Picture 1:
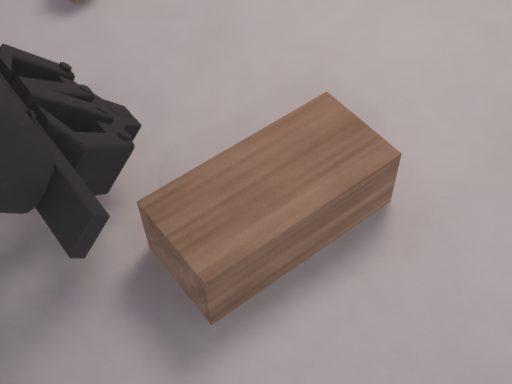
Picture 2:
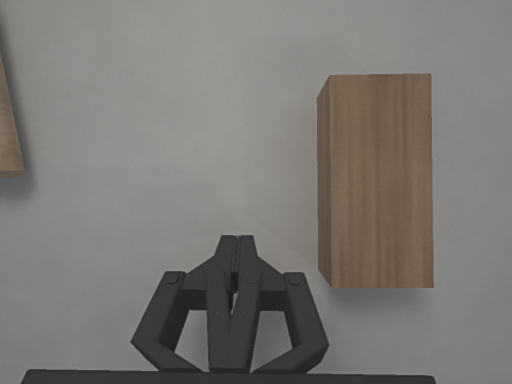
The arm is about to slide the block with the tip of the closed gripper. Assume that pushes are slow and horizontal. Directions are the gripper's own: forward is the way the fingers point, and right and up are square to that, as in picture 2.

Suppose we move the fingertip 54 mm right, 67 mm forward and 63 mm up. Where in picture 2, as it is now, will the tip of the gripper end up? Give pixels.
(366, 29)

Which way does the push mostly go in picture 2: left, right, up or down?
up

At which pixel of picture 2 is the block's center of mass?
(368, 182)

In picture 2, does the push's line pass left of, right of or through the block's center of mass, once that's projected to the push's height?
Left of it

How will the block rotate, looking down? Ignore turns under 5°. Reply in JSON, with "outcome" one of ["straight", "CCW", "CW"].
{"outcome": "CW"}

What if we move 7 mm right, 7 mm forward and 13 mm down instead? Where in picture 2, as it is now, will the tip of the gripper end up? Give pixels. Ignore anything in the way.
(256, 249)

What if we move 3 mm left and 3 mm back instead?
(229, 254)

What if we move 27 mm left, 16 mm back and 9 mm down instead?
(172, 293)
